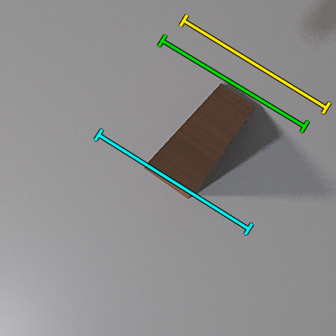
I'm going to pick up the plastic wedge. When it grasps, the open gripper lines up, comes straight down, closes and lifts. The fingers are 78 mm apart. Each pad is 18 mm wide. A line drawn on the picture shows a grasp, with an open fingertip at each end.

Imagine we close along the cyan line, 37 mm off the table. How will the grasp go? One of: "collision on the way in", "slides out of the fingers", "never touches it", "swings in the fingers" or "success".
success
